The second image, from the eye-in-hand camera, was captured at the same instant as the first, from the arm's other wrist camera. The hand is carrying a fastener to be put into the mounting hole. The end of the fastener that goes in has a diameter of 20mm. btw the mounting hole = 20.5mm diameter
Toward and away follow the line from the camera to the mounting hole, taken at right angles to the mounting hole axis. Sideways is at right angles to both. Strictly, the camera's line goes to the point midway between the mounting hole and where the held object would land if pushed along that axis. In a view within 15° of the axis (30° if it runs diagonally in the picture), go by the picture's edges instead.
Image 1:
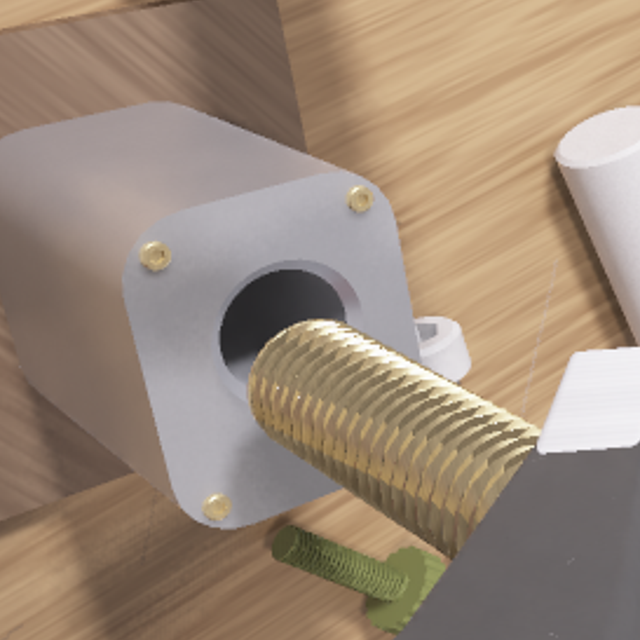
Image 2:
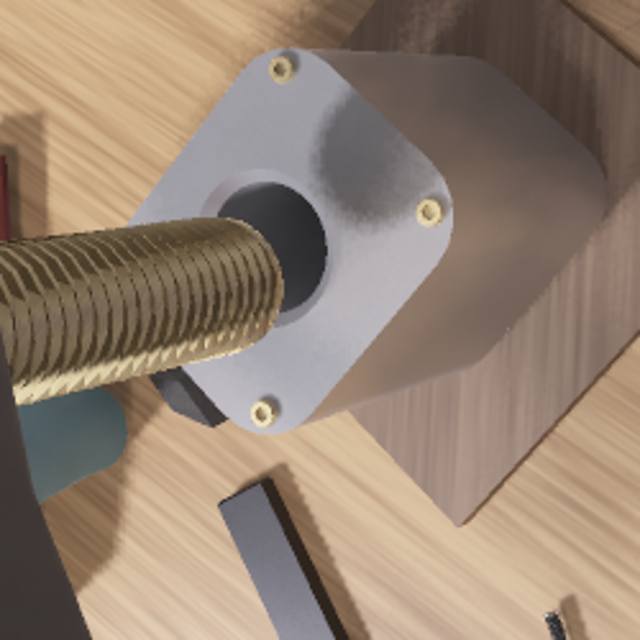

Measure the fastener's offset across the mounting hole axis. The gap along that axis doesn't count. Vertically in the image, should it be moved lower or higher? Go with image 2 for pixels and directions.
Higher
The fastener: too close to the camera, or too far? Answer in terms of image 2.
Too close
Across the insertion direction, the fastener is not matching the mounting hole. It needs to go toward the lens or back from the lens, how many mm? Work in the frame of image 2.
Back from the lens, 4 mm.
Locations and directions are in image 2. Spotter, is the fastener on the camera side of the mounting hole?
Yes
